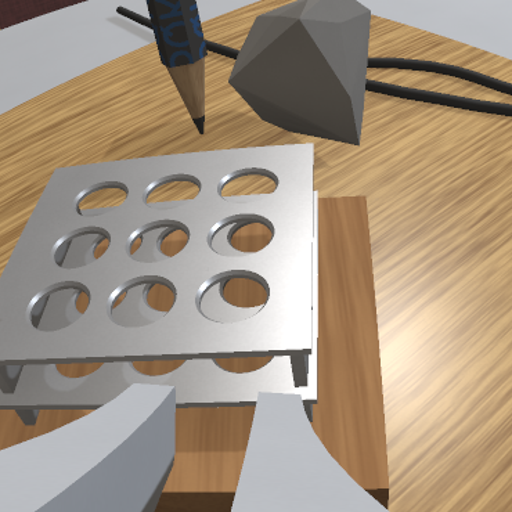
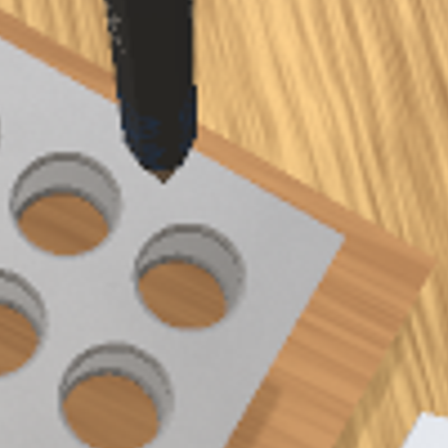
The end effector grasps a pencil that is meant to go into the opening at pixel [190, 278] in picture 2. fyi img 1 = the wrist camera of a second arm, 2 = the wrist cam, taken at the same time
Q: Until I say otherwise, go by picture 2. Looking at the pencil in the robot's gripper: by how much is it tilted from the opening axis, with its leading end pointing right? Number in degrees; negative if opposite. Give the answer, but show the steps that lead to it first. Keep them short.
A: Leading end at [163, 180]
50 mm back along its center line: [151, 26]
If it were straight, that would be at [205, 27]
The difference has a component of 52.2 px left
At about 10.01 px/mm, that's 52.2 / 10.01 = 5.2 mm
Its top leans asin(5.2 / 50) = 6° that way, so its leading end points right
=> 6
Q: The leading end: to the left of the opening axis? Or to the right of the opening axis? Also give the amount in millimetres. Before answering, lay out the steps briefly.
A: Leading end at [163, 180], opening at [190, 278]
Gap along the axis ≈ 36.5 mm
Pushed straight in, it lands at [142, 256]
Its miss has a component of 51.6 px left
Scale that way ≈ 6.9 px/mm
Offset = 51.6 / 6.9 = 7.5 mm
=> Left, 7.5 mm
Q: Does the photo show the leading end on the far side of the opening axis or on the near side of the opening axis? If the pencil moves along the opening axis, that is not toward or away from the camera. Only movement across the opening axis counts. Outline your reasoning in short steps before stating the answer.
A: Picture 2: leading end at [163, 180], opening at [190, 278]
Picture 1: leading end at [202, 133], opening at [232, 295]
Let g be the gap along the axis, d the offset away from picture 2's camera, and s the offset to the right in picture 2
s ≈ -7.5 mm
In picture 2 it looks 10.3 mm out along the axis: 0.27 g + 0.96 d + 0.05 s = 10.3
In picture 1 it looks 31.7 mm out along the axis: 0.73 g - 0.02 d - 0.68 s = 31.7
Solving: g = 36.5 mm, d = 0.9 mm
=> Far side
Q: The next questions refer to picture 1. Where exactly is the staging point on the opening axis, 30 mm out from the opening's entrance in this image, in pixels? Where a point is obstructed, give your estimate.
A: [207, 182]
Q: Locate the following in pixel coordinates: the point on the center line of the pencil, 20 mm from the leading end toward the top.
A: [179, 36]
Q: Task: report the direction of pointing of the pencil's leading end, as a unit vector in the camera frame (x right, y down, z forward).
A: [0.14, 0.73, 0.66]
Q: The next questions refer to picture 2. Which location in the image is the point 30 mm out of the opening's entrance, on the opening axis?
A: [212, 219]
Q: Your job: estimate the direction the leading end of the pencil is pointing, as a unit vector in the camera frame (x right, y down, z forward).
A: [0.09, 0.32, 0.94]
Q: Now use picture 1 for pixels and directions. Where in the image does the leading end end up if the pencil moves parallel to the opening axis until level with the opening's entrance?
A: [231, 272]
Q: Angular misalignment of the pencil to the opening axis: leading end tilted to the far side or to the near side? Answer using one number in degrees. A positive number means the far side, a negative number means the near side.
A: -6
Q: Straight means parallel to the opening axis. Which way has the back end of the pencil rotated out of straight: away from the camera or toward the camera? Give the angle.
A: Away from the camera, 6°
